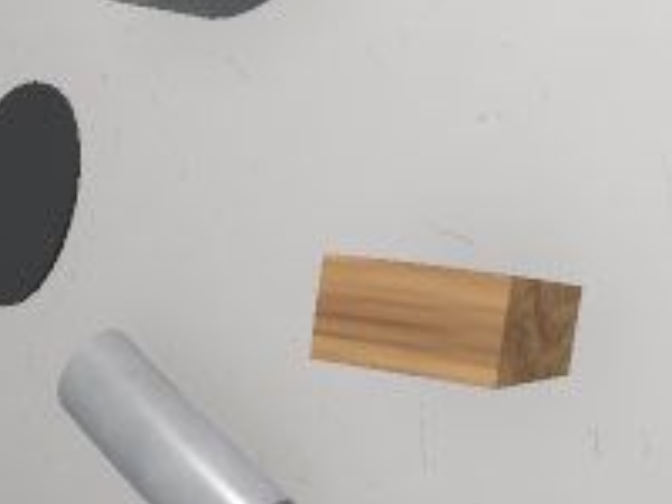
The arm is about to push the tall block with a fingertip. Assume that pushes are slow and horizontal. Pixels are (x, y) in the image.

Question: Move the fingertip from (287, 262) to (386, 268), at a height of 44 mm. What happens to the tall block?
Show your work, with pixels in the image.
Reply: In the image, it goes mostly right.
The center of mass is at (453, 318). Projected to the push's height, it's at (436, 318).
The push's line passes above the center of mass.
Pushing right, above the center of mass, turns it clockwise.
Answer: It slides, and turns clockwise by about 10° (seen from above).
